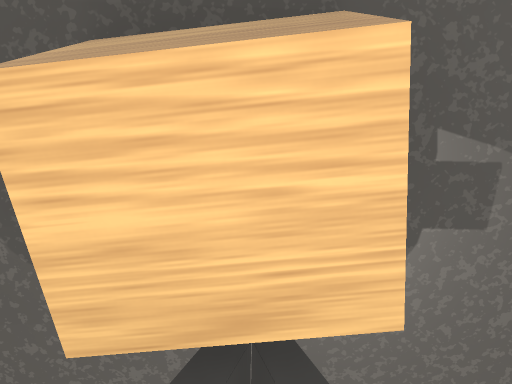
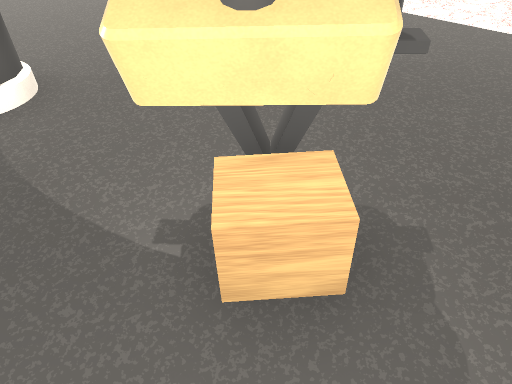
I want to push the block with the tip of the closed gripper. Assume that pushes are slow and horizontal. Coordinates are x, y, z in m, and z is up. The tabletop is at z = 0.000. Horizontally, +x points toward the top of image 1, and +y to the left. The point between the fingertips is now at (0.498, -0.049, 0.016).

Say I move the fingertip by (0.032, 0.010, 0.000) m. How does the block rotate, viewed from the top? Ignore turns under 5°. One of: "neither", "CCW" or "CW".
CW

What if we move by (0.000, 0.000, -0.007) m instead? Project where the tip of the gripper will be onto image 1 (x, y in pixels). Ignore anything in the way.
(252, 310)

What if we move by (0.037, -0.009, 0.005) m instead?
(297, 197)
